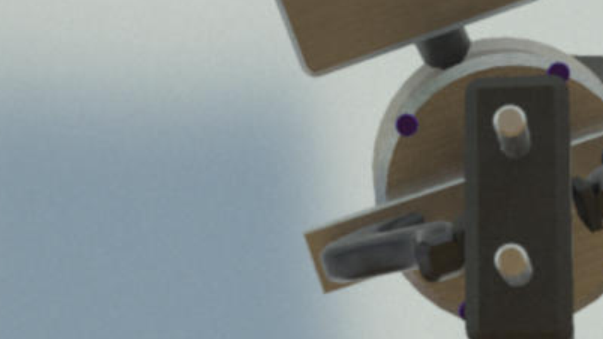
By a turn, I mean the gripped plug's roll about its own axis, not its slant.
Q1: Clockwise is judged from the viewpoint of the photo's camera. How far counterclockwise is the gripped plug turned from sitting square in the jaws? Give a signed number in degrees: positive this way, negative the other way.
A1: -17

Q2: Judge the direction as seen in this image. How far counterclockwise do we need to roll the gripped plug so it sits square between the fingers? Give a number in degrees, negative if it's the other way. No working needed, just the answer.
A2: 17

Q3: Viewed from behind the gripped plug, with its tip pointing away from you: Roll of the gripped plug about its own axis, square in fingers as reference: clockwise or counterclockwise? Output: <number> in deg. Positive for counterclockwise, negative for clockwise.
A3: 17
